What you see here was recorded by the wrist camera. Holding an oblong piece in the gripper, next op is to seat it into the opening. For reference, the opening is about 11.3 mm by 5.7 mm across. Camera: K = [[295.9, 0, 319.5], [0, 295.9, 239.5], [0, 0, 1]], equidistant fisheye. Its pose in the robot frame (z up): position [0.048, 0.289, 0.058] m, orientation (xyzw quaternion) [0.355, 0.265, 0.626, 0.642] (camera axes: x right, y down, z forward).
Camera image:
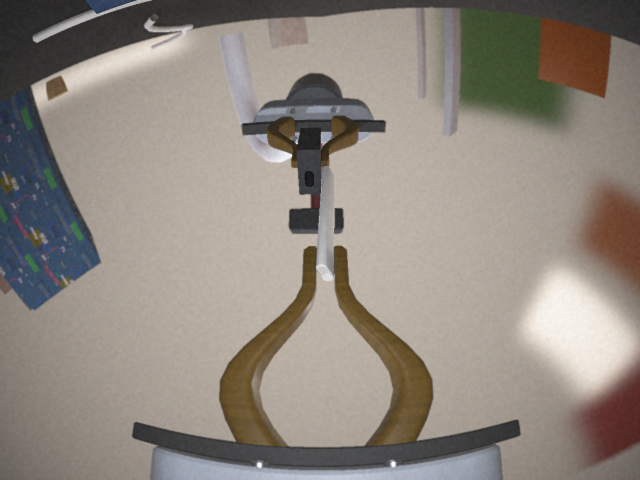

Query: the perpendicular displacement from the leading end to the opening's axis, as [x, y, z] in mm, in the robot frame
[-0.6, -11.8, 4.4]
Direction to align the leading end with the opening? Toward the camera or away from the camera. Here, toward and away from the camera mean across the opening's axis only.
Away
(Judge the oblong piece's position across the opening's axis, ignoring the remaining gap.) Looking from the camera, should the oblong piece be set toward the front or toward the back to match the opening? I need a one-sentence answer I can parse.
It should be set toward the back.
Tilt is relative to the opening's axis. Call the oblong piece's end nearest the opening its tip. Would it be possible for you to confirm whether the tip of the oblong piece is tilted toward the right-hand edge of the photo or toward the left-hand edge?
It is tilted toward the right-hand edge.
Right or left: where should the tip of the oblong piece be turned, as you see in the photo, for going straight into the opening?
left
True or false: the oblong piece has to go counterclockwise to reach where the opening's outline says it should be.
False.
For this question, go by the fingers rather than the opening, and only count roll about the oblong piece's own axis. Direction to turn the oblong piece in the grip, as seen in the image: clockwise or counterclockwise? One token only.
clockwise
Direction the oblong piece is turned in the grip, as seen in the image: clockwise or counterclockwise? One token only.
counterclockwise
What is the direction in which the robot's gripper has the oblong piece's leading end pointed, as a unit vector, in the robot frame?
[1.00, -0.03, -0.06]
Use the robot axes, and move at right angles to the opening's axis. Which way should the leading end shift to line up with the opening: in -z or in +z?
+z
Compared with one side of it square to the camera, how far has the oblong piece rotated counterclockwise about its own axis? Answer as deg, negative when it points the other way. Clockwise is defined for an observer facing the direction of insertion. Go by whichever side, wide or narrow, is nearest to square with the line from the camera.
28
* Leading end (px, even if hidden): (328, 172)
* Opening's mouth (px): (309, 179)
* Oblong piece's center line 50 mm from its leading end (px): (326, 225)
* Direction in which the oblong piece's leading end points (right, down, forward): [0.04, -0.66, 0.75]
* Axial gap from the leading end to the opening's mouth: 2 mm
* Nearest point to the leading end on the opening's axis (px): (309, 180)
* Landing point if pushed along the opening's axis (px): (328, 171)
